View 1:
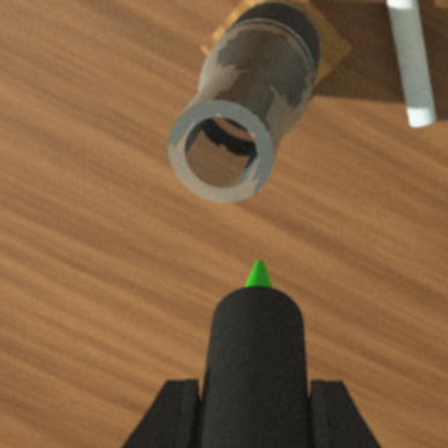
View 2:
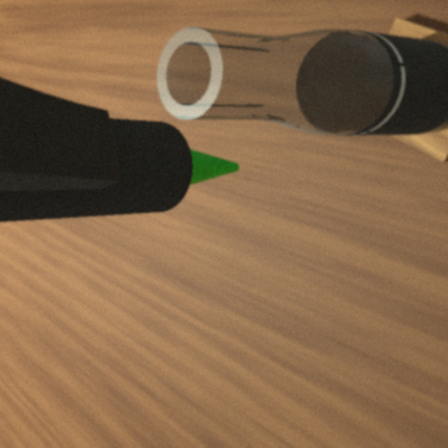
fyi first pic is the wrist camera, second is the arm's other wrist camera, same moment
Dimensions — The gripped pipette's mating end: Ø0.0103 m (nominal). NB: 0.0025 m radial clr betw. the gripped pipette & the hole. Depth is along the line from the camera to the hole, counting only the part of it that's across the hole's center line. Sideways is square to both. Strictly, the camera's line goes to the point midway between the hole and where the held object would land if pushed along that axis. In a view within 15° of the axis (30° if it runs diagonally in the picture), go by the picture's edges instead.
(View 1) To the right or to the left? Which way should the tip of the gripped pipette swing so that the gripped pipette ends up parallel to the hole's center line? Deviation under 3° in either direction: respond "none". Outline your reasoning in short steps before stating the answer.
Tip at (260, 264)
50 mm back along its center line: (254, 410)
If it were straight, that would be at (220, 410)
The difference has a component of 31.7 px to the right
At about 6.14 px/mm, that's 31.7 / 6.14 = 5.2 mm
Its back end leans asin(5.2 / 50) = 6° that way, so its tip points to the left
Answer: Right
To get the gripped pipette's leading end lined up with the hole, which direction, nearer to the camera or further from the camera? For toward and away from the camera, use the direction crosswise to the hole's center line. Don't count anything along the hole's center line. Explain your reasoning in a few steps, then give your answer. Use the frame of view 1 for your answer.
View 1: tip at (260, 264), hole at (220, 153)
View 2: tip at (235, 167), hole at (187, 73)
Let g be the gap along the axis, d the offset away from view 1's camera, and s the offset to the right in view 1
s ≈ 16.1 mm
In view 1 it looks 17.2 mm out along the axis: 0.38 g + 0.92 d - 0.13 s = 17.2
In view 2 it looks -12.1 mm out along the axis: 0.72 g - 0.06 d - 0.69 s = -12.1
Solving: g = 0.4 mm, d = 20.8 mm
Answer: Nearer
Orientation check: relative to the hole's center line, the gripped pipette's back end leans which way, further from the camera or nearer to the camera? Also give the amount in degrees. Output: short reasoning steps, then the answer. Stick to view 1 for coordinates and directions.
Tip at (260, 264)
50 mm back along its center line: (254, 410)
If it were straight, that would be at (220, 410)
The difference has a component of 10.2 px nearer to the camera
At about 4.72 px/mm, that's 10.2 / 4.72 = 2.2 mm
Its back end leans asin(2.2 / 50) = 3° that way, so its tip points further from the camera
Answer: Nearer, 3°
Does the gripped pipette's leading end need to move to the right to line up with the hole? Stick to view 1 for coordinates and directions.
No
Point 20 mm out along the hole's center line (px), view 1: (201, 190)
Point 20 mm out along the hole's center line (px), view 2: (121, 69)
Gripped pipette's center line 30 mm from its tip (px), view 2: (138, 166)
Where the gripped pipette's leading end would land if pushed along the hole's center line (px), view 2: (236, 167)
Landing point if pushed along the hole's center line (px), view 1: (260, 263)
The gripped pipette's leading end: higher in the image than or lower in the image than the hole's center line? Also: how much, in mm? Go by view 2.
Lower, 21.2 mm
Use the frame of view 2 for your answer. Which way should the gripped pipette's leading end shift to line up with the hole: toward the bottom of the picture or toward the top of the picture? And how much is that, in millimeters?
Up, 21.2 mm
